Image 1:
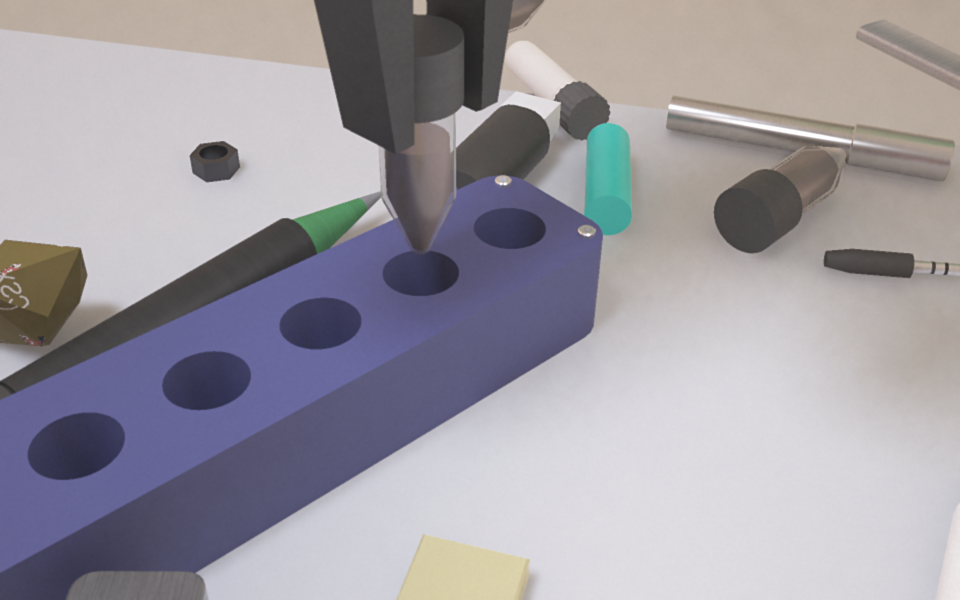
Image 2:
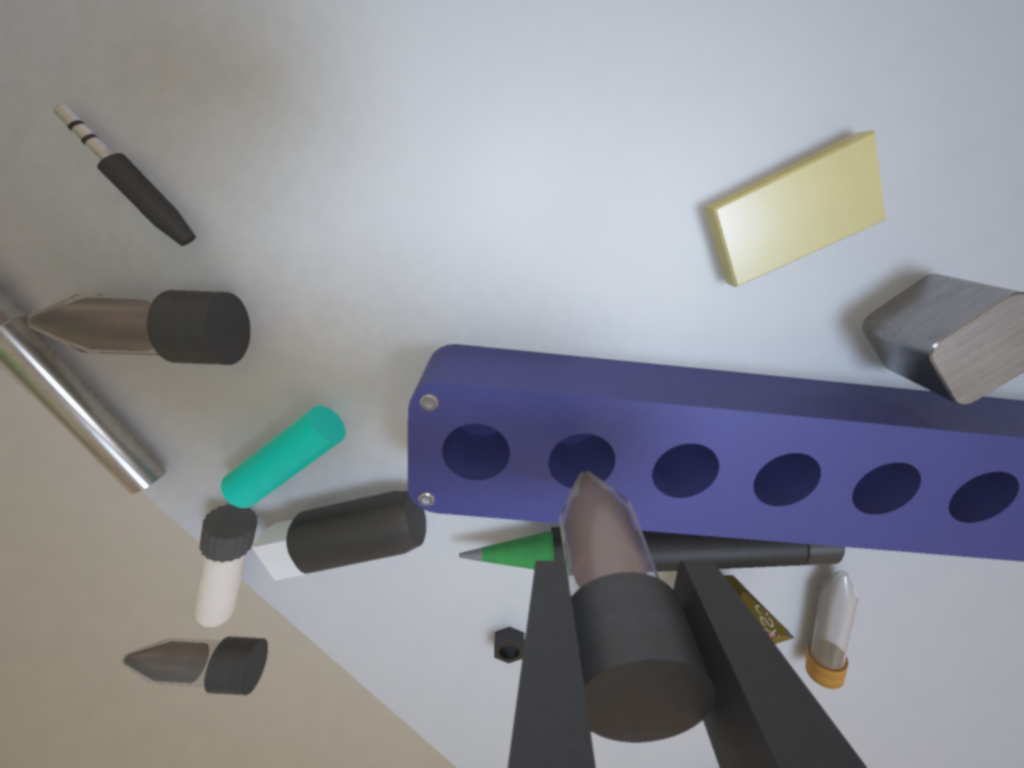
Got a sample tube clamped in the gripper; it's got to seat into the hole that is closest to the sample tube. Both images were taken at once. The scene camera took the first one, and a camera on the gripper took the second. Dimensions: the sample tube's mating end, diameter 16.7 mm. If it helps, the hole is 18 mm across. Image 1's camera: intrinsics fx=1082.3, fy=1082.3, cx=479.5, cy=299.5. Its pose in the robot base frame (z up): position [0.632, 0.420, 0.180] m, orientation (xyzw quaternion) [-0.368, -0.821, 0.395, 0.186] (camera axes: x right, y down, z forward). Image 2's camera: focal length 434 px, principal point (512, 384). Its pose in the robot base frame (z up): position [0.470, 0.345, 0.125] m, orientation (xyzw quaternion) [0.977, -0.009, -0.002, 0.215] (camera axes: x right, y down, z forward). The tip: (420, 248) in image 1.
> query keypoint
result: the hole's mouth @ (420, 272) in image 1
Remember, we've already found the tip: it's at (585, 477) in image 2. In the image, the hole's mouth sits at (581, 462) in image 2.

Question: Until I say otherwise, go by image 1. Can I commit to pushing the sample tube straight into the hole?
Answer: Yes. It's lined up and straight, so push it straight in.
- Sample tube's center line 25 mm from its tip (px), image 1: (417, 155)
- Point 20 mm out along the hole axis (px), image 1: (419, 200)
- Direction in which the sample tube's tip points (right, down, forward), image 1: [-0.01, 0.78, 0.62]
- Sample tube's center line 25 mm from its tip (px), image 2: (605, 554)
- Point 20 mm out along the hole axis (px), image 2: (594, 513)
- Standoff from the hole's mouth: 7 mm
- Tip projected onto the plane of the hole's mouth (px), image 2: (581, 462)
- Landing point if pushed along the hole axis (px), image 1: (420, 272)
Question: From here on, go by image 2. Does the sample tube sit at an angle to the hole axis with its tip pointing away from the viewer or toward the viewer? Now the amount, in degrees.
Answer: 0.1° toward
